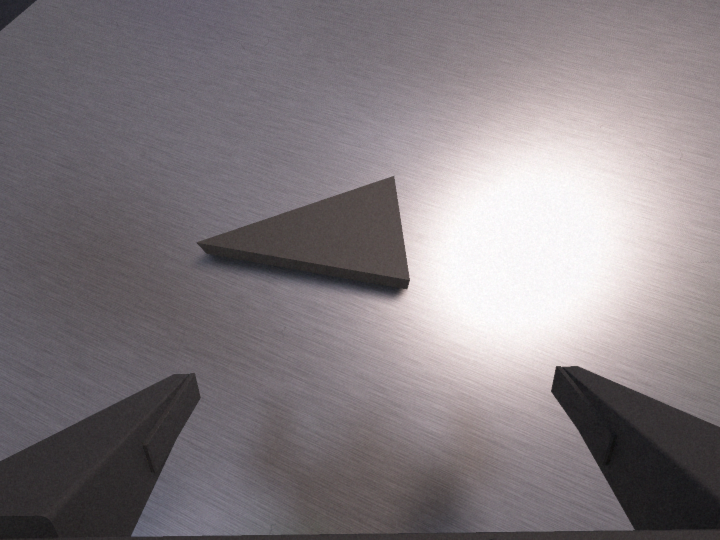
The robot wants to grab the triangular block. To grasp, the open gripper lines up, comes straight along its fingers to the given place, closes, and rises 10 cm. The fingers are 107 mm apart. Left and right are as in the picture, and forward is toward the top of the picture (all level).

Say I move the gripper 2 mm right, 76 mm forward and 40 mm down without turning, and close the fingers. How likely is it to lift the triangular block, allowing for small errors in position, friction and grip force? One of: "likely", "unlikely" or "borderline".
unlikely

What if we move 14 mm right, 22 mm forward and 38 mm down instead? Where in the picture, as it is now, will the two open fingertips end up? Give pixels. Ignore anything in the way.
(278, 340) and (534, 335)

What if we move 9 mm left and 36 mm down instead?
(213, 395) and (485, 390)

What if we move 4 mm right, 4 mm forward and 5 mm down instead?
(220, 374) and (557, 367)

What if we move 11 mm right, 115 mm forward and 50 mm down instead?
(292, 178) and (487, 173)
